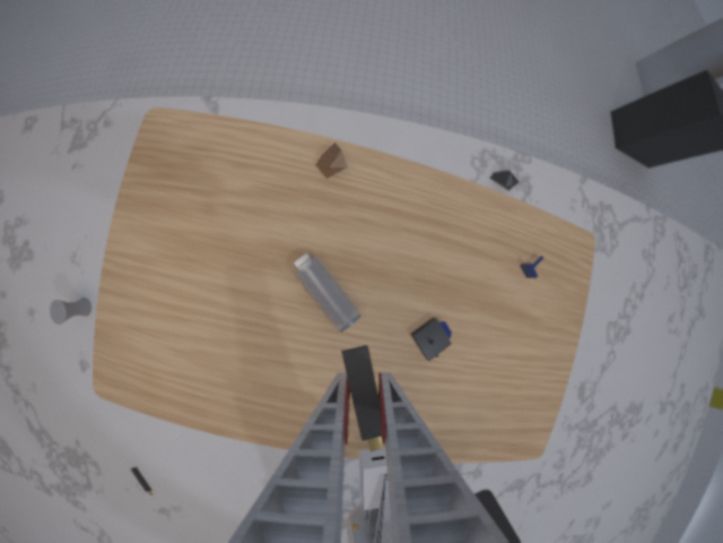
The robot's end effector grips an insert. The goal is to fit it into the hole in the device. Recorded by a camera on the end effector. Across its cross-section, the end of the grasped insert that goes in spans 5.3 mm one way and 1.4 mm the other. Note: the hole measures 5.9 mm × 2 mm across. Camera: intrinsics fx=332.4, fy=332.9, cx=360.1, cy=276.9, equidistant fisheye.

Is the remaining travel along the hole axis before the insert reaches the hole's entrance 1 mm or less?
no

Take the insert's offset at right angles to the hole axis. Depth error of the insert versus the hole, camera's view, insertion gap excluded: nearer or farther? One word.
nearer

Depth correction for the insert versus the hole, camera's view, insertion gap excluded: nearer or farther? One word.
farther

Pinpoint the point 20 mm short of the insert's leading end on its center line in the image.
[365, 400]

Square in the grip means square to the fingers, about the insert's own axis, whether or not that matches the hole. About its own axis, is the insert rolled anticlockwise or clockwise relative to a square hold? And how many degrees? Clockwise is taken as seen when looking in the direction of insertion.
Can't tell exactly from this view: probably between 0° and 31° anticlockwise. A closer look or another angle would help.

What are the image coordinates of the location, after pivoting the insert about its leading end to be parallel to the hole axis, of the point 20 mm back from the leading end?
[377, 407]

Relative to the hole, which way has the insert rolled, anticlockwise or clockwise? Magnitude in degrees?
Unclear from this view: probably between 5° clockwise and 26° anticlockwise. I'd look again from closer, or from another side.

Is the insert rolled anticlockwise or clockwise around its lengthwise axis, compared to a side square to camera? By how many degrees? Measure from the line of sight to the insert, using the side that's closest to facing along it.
Hard to tell from this view: probably between 1° clockwise and 30° anticlockwise. I'd look again from closer, or from another side.

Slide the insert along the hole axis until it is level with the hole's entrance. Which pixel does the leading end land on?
[375, 493]

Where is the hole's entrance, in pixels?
[378, 458]

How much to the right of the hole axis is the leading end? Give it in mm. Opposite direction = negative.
-0.7

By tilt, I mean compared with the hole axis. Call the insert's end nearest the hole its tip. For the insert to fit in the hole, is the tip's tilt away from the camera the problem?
No

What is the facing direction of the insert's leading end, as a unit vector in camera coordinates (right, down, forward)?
[0.19, 0.98, 0.05]
